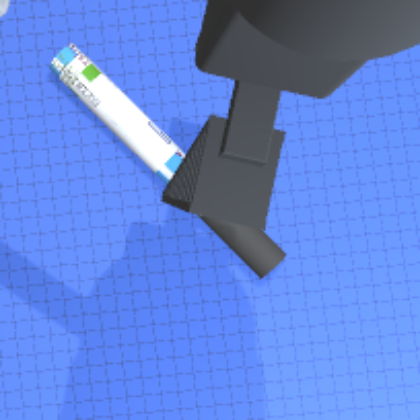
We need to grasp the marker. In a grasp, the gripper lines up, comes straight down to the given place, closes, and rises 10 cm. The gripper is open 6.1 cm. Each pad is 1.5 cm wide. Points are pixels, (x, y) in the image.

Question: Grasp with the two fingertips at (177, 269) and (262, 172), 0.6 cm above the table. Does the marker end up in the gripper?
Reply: Yes
